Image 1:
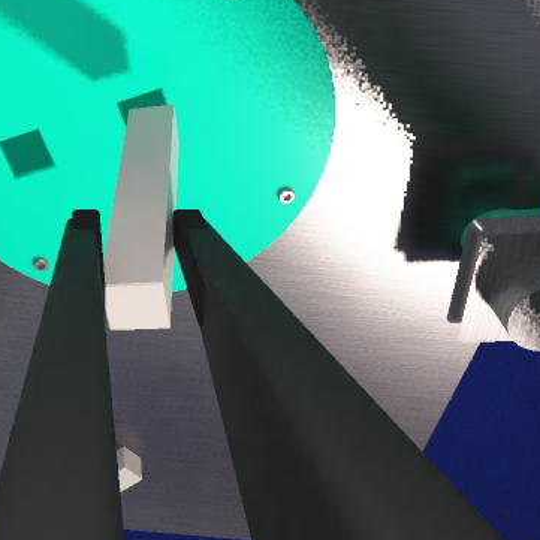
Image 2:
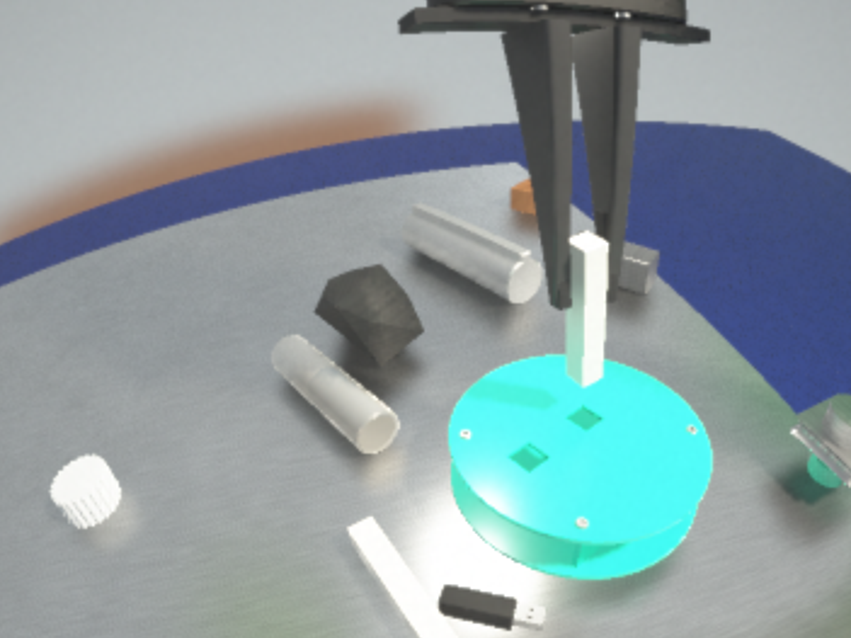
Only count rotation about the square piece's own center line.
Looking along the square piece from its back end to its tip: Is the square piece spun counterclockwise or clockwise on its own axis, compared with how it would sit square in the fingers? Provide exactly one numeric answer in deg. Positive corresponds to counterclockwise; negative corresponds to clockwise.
10.7

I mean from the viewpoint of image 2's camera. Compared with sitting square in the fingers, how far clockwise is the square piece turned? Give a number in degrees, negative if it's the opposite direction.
-10.7

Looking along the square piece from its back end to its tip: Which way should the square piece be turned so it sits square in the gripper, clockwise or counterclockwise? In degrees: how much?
clockwise, 10.7°

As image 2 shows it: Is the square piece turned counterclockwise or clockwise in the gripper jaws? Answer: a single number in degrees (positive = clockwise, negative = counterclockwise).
-10.7
